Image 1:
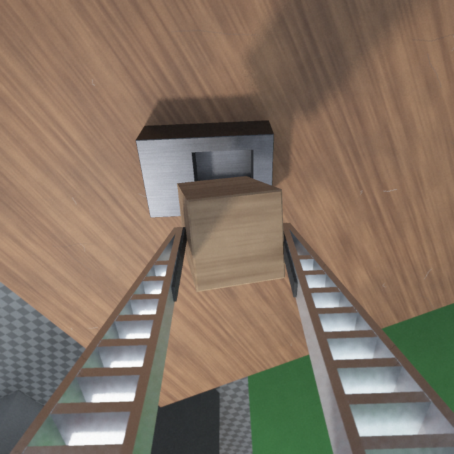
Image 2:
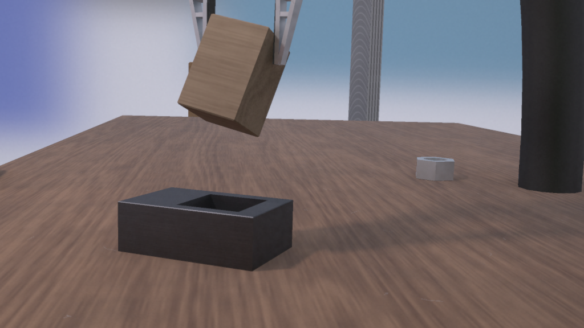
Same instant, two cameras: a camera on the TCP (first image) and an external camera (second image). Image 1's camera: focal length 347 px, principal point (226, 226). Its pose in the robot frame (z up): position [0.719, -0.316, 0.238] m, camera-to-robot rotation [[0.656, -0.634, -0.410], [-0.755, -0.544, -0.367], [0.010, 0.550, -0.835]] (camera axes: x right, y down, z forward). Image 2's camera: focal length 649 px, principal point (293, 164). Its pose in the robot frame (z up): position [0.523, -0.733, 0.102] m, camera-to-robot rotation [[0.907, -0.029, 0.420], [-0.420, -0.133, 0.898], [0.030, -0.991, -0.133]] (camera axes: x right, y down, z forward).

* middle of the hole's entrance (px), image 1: (223, 179)
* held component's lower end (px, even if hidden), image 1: (215, 213)
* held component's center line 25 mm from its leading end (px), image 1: (224, 224)
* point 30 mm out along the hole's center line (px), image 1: (223, 201)
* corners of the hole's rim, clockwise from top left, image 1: (191, 152), (253, 149), (253, 203), (196, 206)
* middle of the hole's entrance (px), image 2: (223, 202)
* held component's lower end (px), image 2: (218, 121)
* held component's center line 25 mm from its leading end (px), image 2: (234, 80)
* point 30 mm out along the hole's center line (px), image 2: (224, 151)
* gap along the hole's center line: 46.9 mm
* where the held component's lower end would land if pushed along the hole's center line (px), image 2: (217, 201)
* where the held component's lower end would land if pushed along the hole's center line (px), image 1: (216, 176)
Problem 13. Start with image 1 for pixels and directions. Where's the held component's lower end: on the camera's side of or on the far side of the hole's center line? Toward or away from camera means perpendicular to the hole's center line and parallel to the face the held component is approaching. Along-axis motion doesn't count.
camera's side
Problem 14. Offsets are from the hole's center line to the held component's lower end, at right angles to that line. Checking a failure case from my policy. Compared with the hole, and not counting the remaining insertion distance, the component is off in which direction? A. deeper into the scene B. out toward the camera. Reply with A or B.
B
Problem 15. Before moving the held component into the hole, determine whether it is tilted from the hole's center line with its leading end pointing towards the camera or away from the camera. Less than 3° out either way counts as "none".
away
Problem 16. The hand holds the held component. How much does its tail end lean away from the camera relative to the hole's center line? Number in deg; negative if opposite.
-20
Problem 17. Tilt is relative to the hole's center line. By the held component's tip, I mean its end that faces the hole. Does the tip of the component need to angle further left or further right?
Further right
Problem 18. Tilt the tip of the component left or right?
Right
